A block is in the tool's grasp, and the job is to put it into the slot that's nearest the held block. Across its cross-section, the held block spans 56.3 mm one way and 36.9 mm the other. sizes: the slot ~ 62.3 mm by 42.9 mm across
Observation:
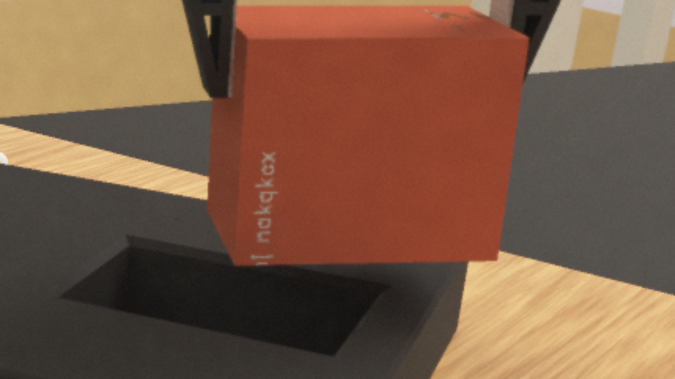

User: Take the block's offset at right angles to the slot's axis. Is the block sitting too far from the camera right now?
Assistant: Yes
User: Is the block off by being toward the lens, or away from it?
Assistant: Away from the lens, 9.2 mm.
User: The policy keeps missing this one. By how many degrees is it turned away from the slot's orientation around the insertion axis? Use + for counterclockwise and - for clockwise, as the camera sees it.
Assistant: 29°
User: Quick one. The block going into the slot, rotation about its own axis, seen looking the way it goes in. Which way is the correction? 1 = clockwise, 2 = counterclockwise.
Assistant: 1
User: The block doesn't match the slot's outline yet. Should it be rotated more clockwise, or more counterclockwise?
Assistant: It should be rotated more clockwise.
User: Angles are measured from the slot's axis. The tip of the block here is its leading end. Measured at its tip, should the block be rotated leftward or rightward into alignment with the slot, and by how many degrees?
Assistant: Leftward, 2°
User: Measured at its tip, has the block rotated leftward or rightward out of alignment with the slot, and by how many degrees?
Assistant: Rightward, 2°
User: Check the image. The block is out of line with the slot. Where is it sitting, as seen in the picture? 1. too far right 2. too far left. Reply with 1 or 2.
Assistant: 1
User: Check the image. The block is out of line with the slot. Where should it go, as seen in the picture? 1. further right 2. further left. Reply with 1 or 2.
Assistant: 2
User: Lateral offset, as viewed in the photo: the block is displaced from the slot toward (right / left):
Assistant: Right
